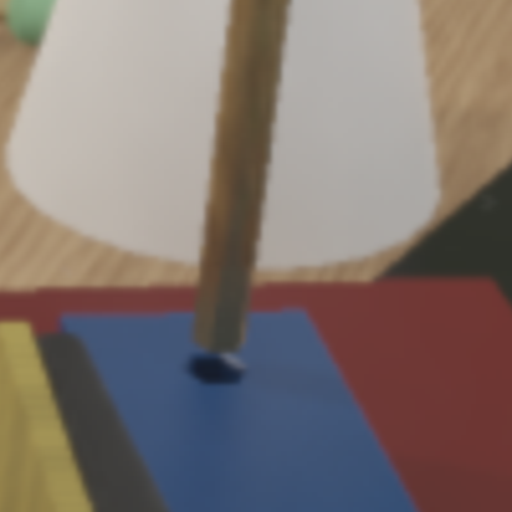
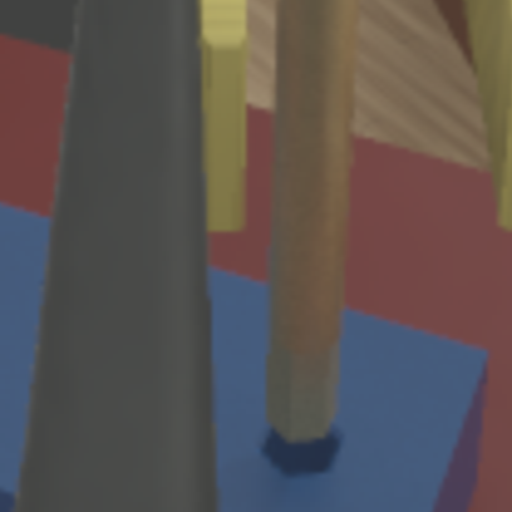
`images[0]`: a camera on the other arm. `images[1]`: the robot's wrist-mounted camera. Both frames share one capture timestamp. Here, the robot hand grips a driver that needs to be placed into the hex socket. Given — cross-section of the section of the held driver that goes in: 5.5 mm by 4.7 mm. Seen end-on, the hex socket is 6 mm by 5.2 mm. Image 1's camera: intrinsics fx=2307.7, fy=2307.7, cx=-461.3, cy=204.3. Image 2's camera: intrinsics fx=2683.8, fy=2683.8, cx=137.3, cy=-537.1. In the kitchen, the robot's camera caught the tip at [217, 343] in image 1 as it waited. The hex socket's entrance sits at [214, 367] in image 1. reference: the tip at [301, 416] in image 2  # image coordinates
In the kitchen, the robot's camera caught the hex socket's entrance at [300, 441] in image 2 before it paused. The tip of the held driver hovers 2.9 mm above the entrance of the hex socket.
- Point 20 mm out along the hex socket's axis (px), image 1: [235, 191]
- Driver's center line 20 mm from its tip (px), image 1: [239, 165]
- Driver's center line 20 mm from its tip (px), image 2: [308, 227]
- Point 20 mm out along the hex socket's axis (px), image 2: [307, 254]
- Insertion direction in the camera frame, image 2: [0.00, 0.86, 0.52]
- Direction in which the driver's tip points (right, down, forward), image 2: [0.00, 0.85, 0.52]
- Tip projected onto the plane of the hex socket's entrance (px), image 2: [300, 442]
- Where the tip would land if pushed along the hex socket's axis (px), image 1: [215, 367]
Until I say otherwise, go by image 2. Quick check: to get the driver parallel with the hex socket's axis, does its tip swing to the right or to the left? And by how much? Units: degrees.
0°
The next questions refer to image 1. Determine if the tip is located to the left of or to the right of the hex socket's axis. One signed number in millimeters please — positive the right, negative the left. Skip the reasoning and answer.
0.1
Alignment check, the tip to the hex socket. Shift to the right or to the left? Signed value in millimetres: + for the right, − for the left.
-0.1
